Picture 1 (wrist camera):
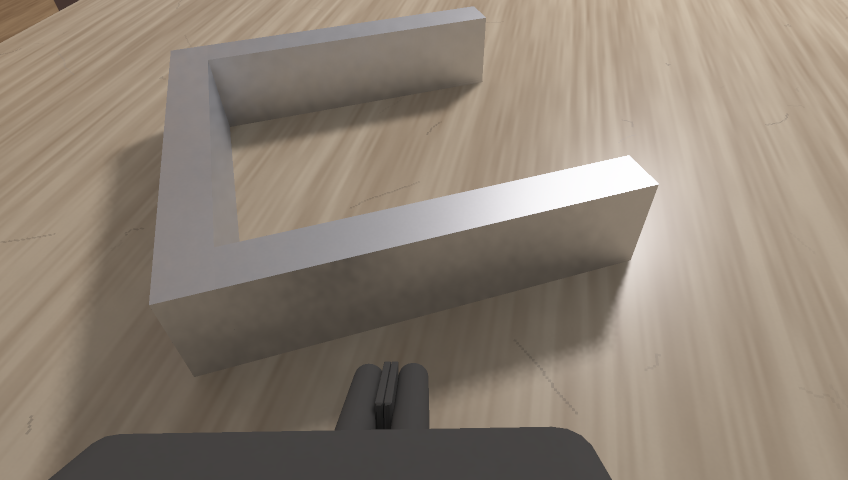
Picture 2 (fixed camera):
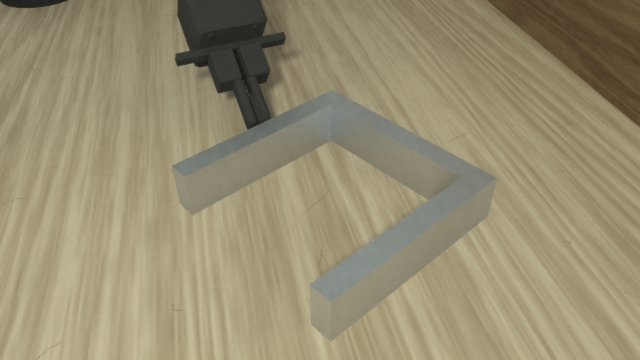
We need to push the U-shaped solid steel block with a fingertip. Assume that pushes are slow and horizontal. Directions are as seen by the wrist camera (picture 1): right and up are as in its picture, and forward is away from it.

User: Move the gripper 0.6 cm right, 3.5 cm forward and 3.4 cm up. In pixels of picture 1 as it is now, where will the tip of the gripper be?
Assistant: (419, 249)

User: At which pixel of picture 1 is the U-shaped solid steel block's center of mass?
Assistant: (324, 151)

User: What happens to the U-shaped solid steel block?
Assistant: It slides, and turns counterclockwise by about 5° (seen from above).
